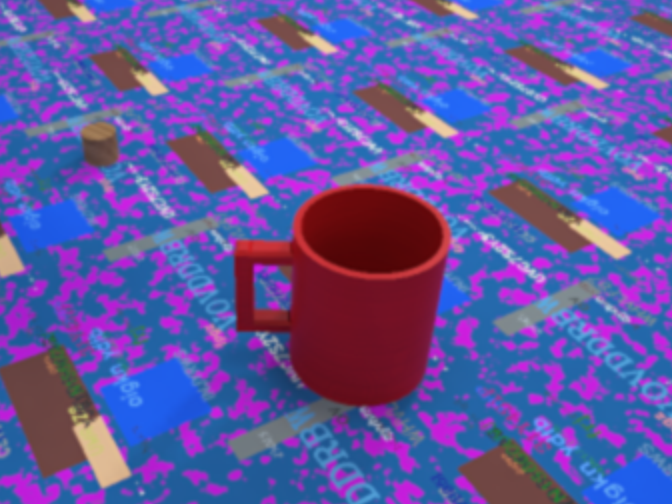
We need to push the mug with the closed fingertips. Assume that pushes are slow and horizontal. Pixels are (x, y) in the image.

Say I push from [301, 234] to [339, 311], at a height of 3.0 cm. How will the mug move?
It slides, and turns counterclockwise by about 15° (seen from above).
